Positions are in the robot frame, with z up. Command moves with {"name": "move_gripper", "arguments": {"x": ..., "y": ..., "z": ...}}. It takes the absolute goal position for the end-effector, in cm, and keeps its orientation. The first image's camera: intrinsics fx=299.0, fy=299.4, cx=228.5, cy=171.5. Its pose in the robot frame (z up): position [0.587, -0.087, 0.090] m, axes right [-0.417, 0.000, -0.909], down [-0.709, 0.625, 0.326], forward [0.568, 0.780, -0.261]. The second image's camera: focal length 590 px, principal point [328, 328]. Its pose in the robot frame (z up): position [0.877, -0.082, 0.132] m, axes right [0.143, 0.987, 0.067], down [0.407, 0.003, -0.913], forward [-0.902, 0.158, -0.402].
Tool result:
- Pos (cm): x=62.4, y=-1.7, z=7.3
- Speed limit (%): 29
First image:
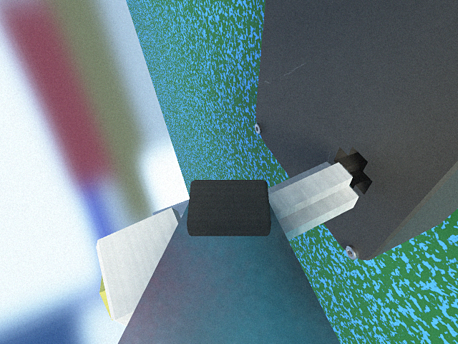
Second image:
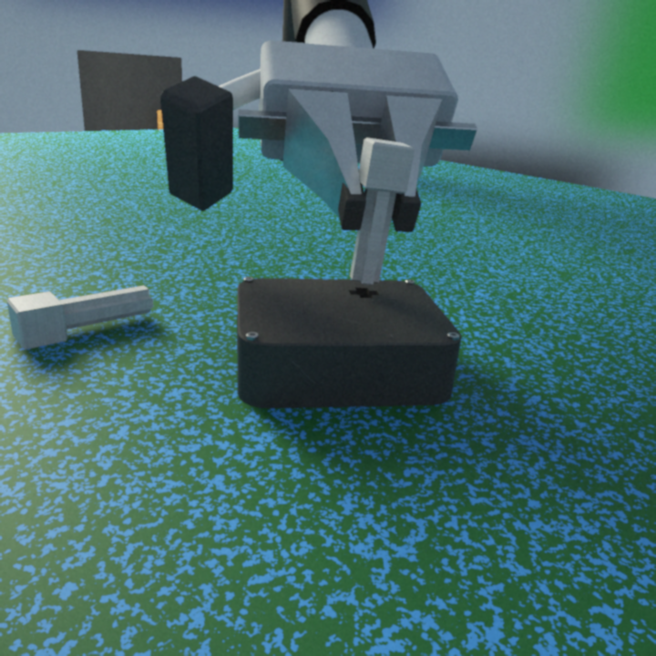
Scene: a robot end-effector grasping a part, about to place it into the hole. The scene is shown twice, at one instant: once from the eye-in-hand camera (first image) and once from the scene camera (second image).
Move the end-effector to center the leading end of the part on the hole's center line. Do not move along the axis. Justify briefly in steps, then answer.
Now at x=62.4, y=-1.7, z=7.3
Move by x=0.2, y=0.0, z=0.0
x: 62.4 + 0.2 = 62.6
y: -1.7 + 0.0 = -1.7
z: 7.3 + 0.0 = 7.3
So: {"name": "move_gripper", "arguments": {"x": 62.6, "y": -1.7, "z": 7.3}}
